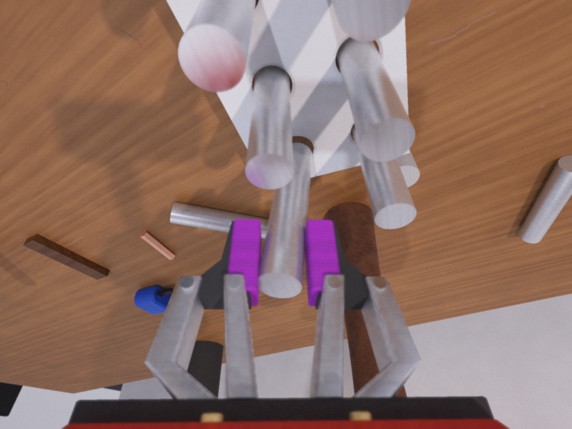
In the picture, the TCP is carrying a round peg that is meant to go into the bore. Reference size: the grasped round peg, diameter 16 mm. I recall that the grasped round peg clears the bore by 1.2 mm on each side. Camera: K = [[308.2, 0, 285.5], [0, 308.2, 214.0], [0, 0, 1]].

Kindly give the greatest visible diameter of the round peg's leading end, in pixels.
30 px
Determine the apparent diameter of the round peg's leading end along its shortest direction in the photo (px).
25 px
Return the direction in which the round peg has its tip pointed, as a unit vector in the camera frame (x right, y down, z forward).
[0.11, -0.70, 0.71]
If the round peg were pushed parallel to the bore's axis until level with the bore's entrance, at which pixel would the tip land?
(297, 151)
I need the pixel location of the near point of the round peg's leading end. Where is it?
(296, 142)
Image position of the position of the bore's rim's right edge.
(314, 149)
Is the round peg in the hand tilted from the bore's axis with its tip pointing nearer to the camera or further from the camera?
further
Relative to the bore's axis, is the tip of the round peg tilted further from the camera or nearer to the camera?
further
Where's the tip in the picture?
(297, 155)
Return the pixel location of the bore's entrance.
(297, 151)
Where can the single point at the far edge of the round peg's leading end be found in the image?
(297, 167)
